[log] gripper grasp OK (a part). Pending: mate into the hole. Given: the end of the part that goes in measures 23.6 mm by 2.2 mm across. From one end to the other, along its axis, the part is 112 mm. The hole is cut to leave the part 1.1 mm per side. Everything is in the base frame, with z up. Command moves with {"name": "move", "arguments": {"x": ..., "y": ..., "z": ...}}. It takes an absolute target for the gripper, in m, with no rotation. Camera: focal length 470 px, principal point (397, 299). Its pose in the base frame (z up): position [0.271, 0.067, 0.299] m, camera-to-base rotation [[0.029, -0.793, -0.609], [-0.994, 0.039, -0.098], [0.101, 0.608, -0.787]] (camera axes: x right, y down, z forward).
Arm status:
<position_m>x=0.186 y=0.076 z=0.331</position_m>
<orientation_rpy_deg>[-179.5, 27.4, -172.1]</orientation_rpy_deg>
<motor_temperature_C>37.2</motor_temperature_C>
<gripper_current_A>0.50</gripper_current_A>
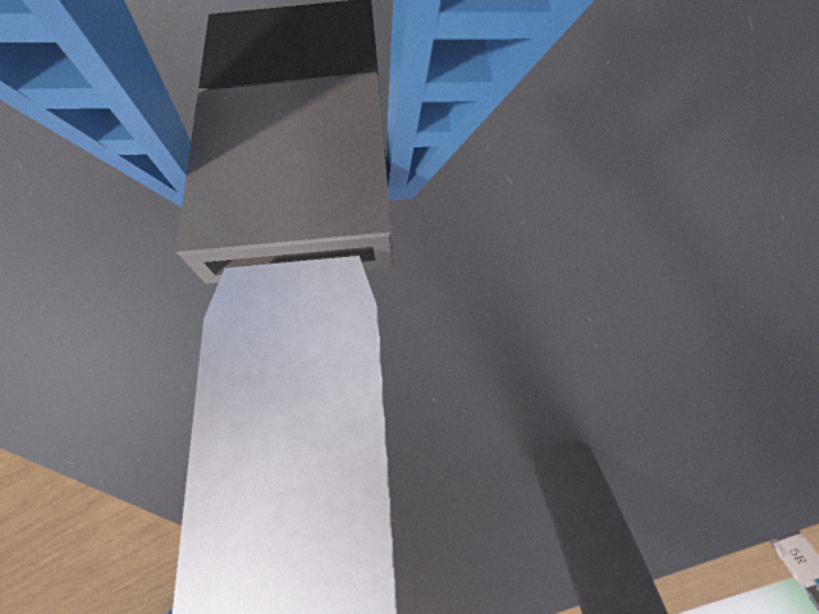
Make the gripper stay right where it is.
{"name": "move", "arguments": {"x": 0.186, "y": 0.076, "z": 0.331}}
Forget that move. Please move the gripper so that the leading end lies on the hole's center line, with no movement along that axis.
{"name": "move", "arguments": {"x": 0.183, "y": 0.077, "z": 0.329}}
